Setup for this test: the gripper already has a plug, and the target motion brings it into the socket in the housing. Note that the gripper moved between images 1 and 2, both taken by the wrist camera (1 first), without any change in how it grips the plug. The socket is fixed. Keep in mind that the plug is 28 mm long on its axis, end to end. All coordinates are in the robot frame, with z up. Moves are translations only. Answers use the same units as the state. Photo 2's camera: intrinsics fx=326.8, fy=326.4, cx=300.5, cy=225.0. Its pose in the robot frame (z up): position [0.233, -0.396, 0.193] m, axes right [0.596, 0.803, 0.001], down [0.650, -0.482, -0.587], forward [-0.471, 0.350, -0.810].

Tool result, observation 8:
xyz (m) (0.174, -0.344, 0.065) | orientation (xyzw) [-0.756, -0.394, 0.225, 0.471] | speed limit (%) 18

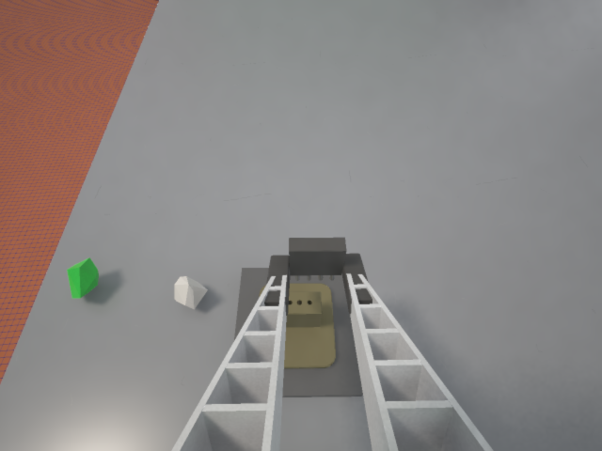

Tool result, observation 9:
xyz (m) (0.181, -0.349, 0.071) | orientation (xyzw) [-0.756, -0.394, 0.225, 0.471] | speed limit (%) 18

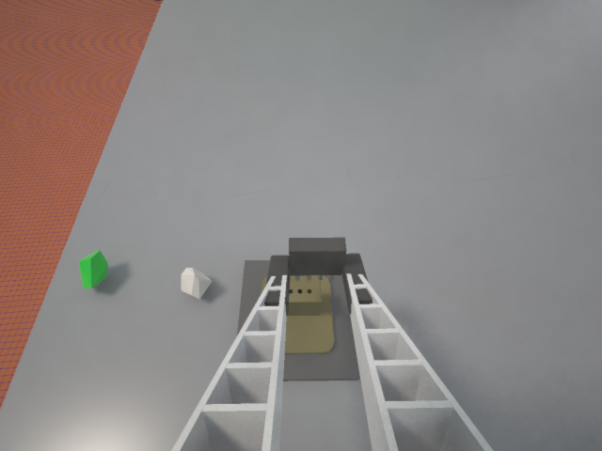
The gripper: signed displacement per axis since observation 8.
(0.007, -0.005, 0.006)
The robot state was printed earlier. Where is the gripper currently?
(0.181, -0.349, 0.071)
